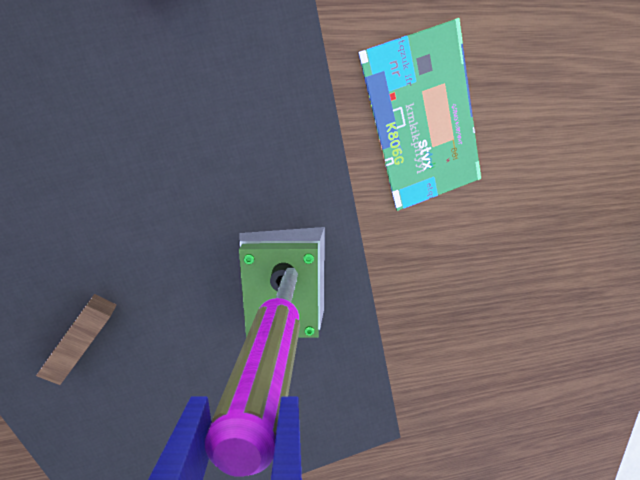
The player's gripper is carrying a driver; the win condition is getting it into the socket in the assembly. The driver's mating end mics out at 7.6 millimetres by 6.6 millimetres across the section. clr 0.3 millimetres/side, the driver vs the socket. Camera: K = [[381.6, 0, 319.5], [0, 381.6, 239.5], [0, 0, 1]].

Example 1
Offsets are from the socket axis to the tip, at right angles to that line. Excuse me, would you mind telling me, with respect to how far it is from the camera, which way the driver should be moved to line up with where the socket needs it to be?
Farther from the camera
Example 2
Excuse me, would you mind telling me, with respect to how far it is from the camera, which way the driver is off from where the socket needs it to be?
Too near the camera
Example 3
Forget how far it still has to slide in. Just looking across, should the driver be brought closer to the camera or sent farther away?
farther away
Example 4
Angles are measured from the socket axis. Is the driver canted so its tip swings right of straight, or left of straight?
Right
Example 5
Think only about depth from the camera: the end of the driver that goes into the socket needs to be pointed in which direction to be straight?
Toward the camera
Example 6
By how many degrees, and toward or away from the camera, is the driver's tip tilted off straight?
4.3 degrees, away from the camera.
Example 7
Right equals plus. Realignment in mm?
-4 mm
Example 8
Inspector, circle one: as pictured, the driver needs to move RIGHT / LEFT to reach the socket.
Left
